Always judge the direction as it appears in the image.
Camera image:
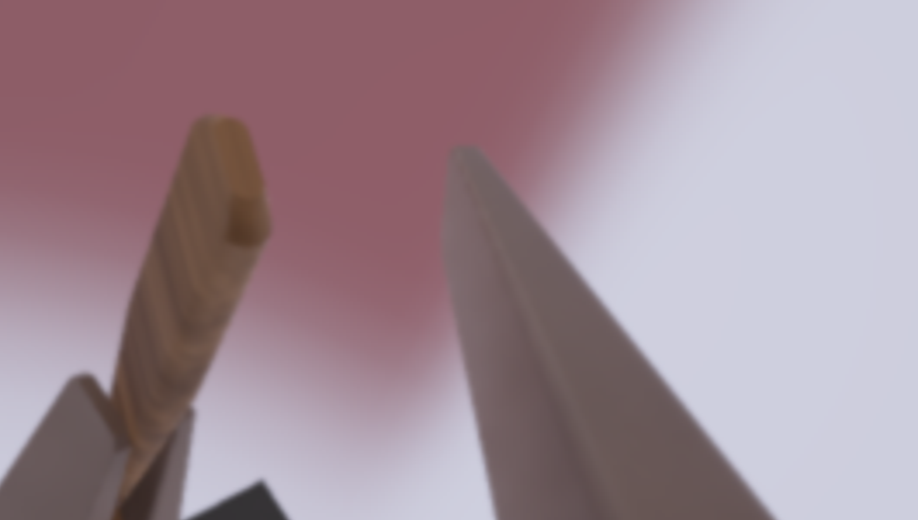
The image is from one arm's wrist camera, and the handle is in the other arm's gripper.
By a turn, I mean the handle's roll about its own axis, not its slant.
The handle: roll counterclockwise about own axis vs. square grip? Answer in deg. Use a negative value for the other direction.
-18

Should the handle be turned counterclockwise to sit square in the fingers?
yes

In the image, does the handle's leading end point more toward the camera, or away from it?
toward
